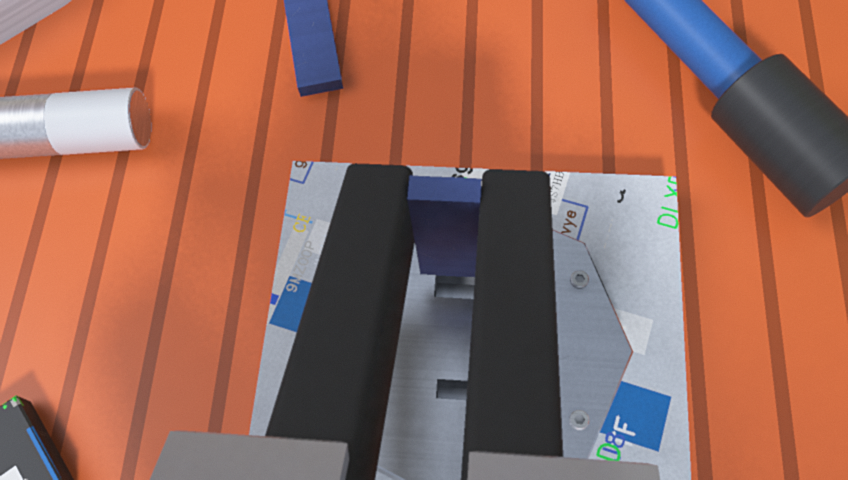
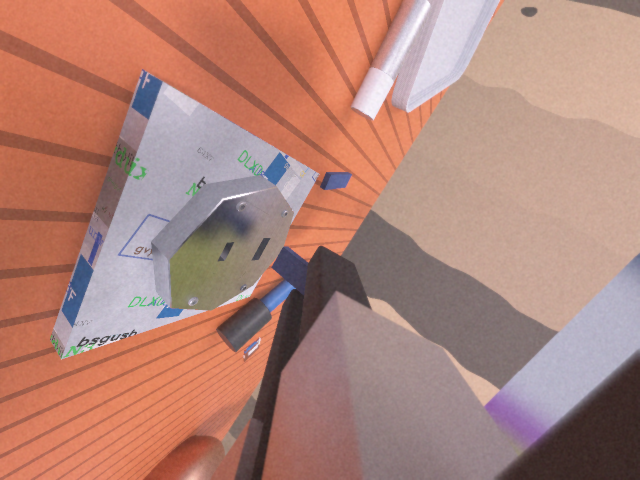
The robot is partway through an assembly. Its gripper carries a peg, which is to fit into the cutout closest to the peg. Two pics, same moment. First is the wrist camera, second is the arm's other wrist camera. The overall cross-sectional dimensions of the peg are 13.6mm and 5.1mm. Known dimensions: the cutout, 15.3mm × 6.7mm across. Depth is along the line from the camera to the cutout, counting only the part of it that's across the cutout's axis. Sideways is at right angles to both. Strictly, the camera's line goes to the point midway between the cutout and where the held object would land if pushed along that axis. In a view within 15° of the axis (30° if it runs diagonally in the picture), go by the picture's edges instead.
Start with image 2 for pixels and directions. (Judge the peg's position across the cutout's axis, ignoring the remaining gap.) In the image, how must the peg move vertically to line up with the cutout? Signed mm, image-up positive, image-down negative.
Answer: -3.3 mm
